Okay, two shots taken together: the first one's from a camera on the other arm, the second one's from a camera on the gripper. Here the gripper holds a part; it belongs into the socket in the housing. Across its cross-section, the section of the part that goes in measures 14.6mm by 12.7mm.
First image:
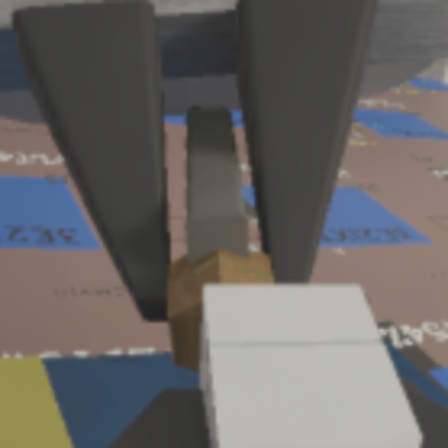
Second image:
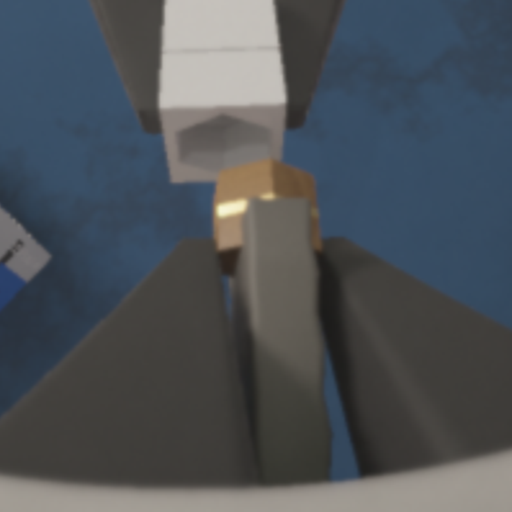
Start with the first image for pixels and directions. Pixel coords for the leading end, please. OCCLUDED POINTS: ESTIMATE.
[224, 339]
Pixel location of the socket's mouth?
[275, 355]
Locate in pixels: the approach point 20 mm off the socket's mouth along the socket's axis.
[256, 261]
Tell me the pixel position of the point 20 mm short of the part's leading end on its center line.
[218, 251]
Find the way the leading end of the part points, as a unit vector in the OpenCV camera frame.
[0.07, 0.31, -0.95]
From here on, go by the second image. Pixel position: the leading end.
[262, 186]
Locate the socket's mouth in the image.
[224, 146]
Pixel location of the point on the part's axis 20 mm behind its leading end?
[269, 324]
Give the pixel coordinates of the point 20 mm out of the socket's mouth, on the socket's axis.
[229, 279]
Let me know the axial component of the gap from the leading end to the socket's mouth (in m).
0.0056
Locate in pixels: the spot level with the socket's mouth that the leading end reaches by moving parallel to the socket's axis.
[260, 152]
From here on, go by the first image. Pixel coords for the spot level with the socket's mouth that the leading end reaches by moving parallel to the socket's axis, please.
[228, 369]
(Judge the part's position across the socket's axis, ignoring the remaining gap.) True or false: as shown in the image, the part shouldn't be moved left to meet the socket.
True
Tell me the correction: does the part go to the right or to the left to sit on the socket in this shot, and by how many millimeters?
To the right, 5.3 millimeters
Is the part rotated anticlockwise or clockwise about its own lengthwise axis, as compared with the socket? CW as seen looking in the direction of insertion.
clockwise
